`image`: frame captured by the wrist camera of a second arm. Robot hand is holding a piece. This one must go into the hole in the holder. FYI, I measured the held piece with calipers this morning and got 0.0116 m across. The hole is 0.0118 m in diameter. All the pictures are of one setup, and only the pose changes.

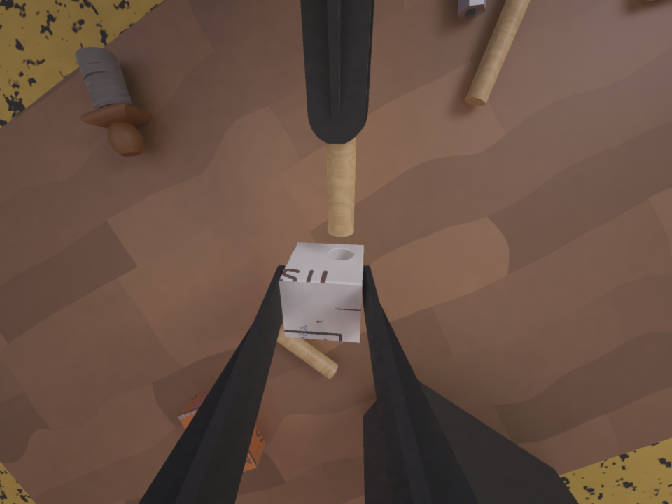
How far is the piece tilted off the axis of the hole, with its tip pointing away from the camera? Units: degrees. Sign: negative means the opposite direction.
0
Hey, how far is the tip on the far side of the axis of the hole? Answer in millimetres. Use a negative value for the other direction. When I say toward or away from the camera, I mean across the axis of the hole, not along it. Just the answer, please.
0.0
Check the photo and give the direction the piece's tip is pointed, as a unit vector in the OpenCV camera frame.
[0.01, 0.88, 0.47]

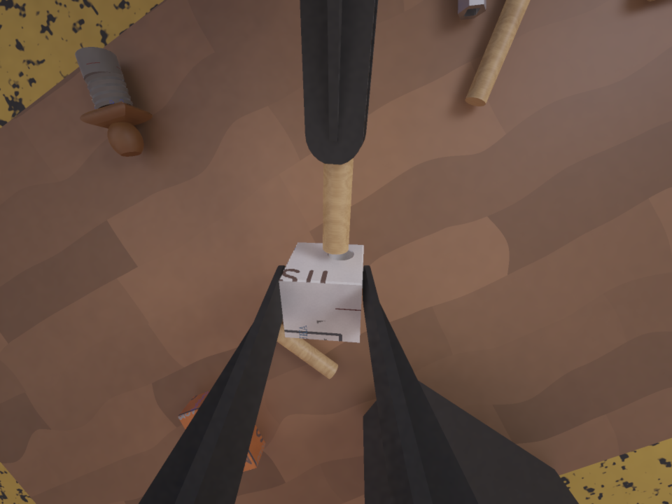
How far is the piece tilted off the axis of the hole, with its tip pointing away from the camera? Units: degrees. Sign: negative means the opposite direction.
0
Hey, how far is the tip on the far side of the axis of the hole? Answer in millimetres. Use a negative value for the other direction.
-4.5
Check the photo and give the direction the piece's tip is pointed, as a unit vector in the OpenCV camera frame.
[-0.03, 0.88, 0.48]

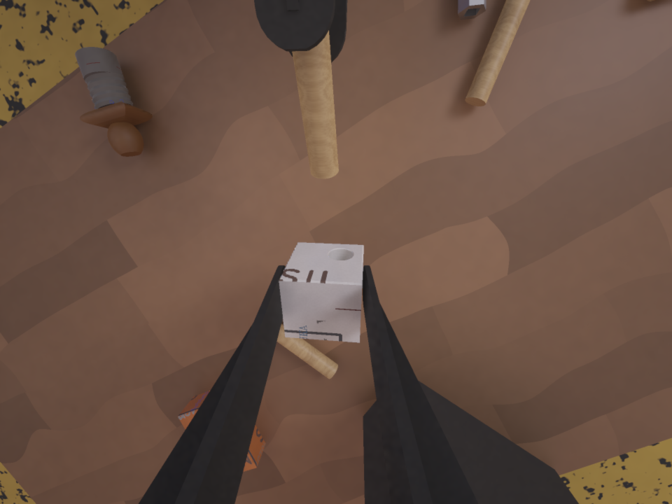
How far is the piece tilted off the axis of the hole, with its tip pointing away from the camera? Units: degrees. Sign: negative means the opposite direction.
19
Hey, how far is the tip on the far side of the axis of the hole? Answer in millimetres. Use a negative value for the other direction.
0.6
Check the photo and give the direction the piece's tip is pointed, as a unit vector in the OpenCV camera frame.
[0.07, 0.68, 0.73]

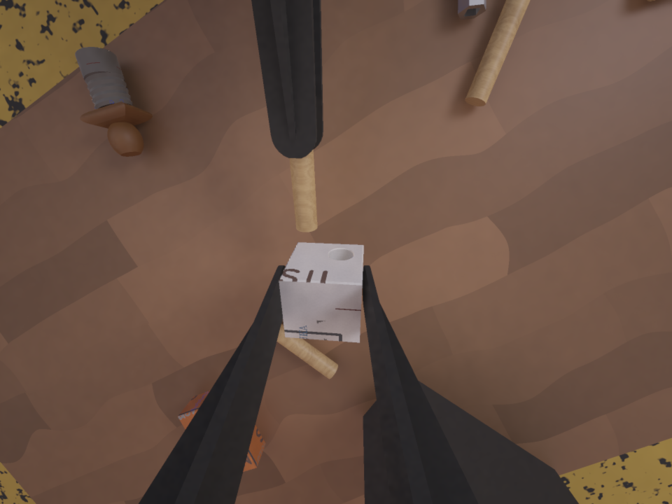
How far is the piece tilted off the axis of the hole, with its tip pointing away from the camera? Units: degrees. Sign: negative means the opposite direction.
3
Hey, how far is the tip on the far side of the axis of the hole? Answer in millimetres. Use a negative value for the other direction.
26.2
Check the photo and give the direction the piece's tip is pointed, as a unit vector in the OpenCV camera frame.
[0.02, 0.86, 0.51]

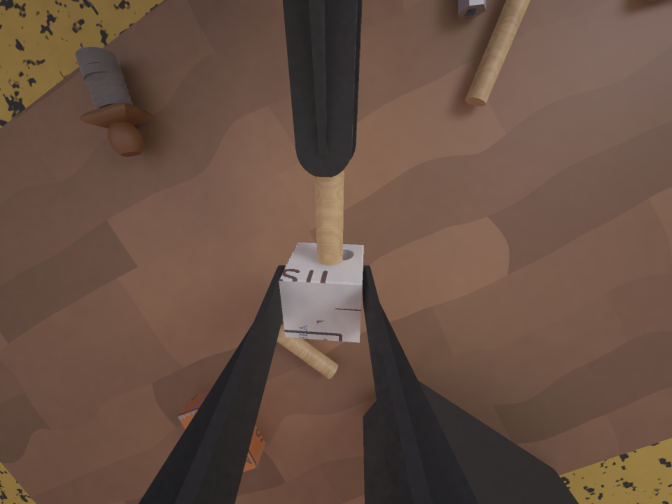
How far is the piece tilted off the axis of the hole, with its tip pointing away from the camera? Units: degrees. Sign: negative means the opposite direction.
-4
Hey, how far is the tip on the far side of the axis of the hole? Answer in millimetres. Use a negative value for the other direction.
-6.5
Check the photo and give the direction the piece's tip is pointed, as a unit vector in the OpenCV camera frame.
[0.00, 0.91, 0.41]

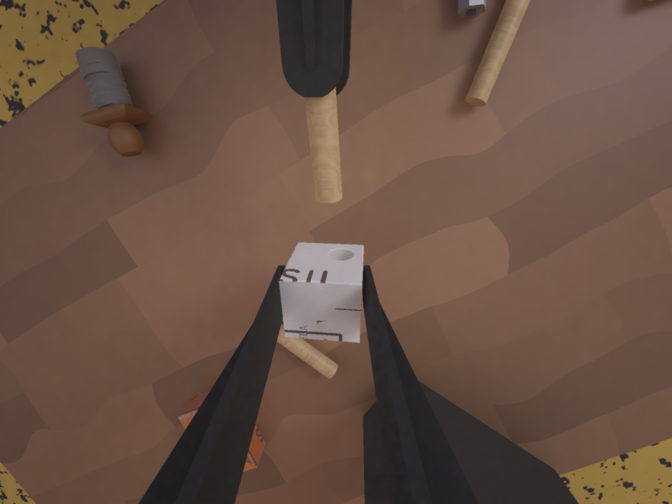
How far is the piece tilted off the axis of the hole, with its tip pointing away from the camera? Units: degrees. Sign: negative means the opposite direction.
0
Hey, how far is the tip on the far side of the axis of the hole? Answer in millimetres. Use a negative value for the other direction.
0.8
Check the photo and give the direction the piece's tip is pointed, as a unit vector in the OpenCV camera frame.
[0.07, 0.88, 0.47]

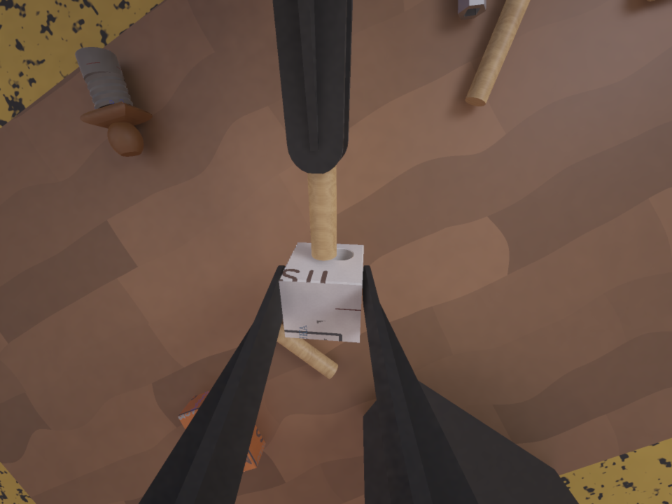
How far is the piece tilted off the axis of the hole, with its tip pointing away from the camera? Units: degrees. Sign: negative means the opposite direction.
0
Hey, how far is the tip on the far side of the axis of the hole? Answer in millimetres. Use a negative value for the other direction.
-3.3
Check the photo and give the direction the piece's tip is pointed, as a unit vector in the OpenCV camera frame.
[0.01, 0.88, 0.47]

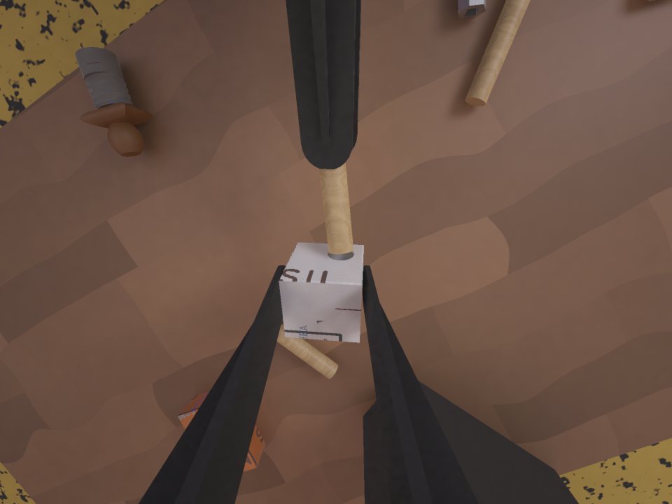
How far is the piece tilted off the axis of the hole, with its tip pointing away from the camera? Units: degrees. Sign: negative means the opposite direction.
-13
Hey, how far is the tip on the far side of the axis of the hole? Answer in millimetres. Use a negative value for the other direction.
-1.5
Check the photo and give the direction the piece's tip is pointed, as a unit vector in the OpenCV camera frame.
[0.10, 0.96, 0.26]
